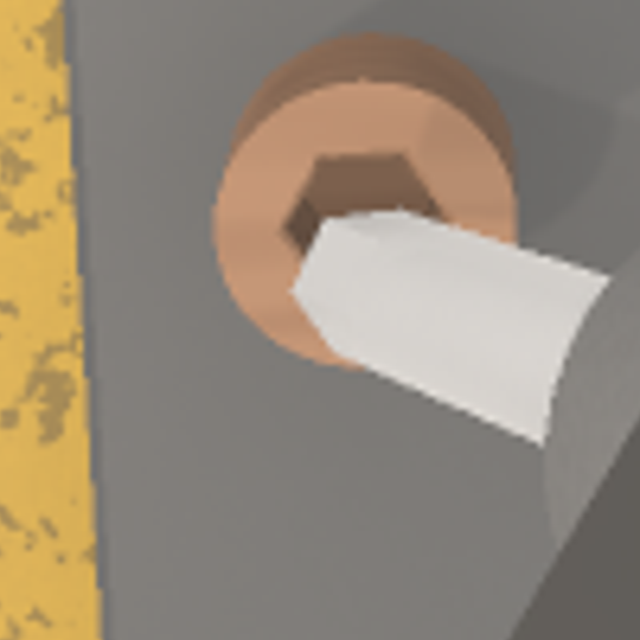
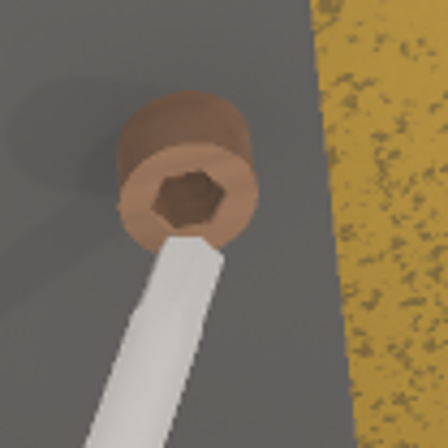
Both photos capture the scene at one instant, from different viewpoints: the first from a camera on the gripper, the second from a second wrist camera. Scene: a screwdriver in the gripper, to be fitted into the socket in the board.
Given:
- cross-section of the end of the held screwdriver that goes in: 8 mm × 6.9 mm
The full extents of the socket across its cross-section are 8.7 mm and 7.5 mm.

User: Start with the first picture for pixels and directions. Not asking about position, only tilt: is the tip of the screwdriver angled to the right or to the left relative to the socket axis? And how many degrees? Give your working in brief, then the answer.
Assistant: Tip at (362, 279)
30 mm back along its center line: (575, 360)
If it were straight, that would be at (339, 489)
The difference has a component of 220.7 px to the right
At about 22.55 px/mm, that's 220.7 / 22.55 = 9.8 mm
Its back end leans asin(9.8 / 30) = 19° that way, so its tip points to the left
So: 19 degrees left
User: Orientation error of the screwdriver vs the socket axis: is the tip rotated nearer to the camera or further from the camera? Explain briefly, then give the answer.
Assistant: Tip at (362, 279)
30 mm back along its center line: (575, 360)
If it were straight, that would be at (339, 489)
The difference has a component of 128.8 px nearer to the camera
At about 21.47 px/mm, that's 128.8 / 21.47 = 6.0 mm
Its back end leans asin(6.0 / 30) = 12° that way, so its tip points further from the camera
So: Further
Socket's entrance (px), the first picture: (366, 225)
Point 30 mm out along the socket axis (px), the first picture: (344, 415)
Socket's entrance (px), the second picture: (187, 202)
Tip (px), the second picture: (191, 253)
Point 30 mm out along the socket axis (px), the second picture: (204, 377)
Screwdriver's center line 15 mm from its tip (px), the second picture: (154, 359)
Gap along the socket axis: 9.5 mm
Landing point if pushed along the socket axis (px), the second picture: (186, 202)
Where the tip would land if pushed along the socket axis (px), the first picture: (368, 225)
